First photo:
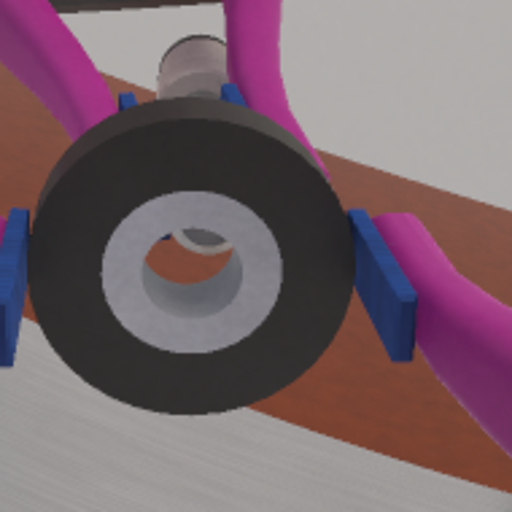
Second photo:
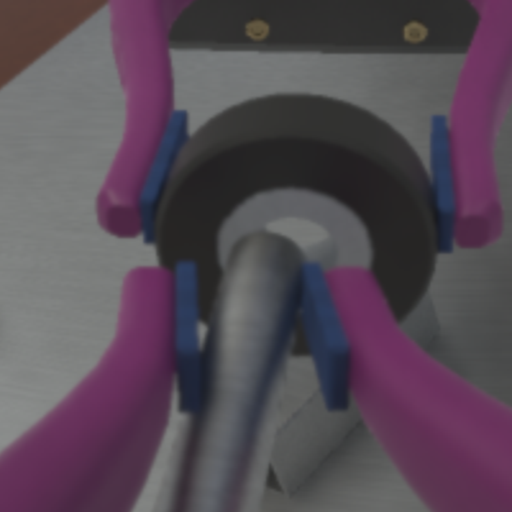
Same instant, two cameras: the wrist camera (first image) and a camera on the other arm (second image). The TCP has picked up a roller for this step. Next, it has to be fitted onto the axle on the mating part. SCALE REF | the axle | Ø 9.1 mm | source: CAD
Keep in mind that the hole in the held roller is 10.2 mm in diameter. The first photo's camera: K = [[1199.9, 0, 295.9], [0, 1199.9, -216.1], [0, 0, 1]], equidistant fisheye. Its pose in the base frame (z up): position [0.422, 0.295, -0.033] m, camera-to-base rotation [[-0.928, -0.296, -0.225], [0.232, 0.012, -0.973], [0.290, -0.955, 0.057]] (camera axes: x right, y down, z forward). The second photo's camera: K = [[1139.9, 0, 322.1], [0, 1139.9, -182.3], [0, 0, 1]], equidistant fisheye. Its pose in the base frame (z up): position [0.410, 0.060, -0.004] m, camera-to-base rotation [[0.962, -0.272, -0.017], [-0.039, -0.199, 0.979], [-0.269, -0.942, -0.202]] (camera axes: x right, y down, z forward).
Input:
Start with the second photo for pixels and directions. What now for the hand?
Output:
Tilt the roller's rear end 2° right and 5° to the near side, pivoting on its leading end. Move the roller 3 mm left and 1 mm to the near side. Then slide it straight on.
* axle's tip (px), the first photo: (208, 219)
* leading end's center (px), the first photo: (186, 241)
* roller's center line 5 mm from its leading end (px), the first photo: (189, 258)
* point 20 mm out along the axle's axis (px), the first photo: (211, 276)
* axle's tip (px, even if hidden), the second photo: (270, 255)
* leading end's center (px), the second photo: (294, 253)
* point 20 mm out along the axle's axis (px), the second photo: (293, 160)
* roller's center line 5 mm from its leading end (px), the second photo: (297, 230)
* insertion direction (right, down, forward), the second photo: [-0.11, 0.29, -0.95]
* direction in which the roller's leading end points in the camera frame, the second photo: [-0.05, 0.22, -0.97]
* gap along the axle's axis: 3 mm
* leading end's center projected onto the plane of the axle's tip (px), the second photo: (291, 268)
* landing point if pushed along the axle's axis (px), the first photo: (186, 234)
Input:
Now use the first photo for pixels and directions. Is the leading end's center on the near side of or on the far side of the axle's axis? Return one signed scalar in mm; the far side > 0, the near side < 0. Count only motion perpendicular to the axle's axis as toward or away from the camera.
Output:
2
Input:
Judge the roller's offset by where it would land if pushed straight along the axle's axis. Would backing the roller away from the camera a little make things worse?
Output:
Yes
